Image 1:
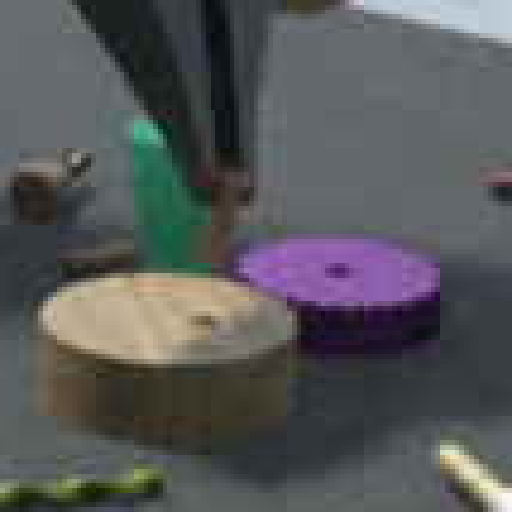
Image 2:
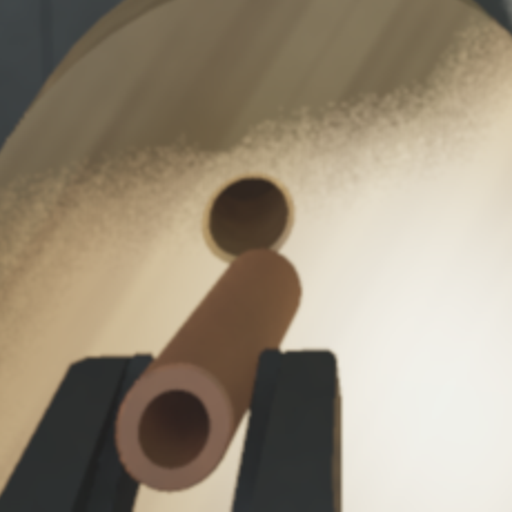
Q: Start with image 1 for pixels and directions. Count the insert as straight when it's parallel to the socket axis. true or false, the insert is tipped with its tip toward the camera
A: true

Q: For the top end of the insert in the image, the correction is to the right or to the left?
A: left

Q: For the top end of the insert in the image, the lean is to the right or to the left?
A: right
